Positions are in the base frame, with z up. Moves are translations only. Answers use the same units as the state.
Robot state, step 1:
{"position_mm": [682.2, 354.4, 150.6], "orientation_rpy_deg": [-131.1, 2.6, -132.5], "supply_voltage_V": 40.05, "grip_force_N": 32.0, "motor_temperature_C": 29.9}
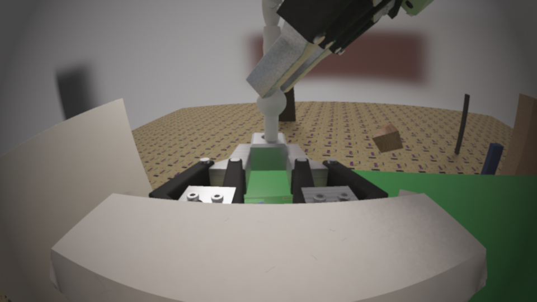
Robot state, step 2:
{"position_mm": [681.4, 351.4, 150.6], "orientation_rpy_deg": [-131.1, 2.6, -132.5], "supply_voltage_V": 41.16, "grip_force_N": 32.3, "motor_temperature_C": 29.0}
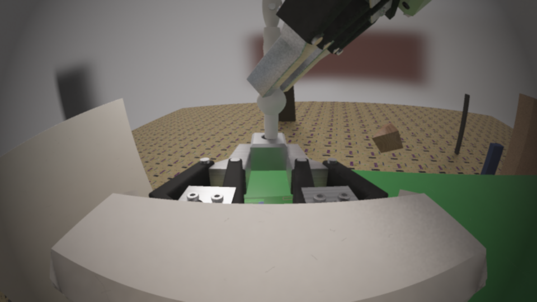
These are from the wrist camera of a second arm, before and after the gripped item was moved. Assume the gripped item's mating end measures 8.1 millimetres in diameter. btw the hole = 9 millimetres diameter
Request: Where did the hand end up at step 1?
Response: [682.2, 354.4, 150.6]
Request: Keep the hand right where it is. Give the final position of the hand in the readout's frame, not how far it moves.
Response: [681.4, 351.4, 150.6]
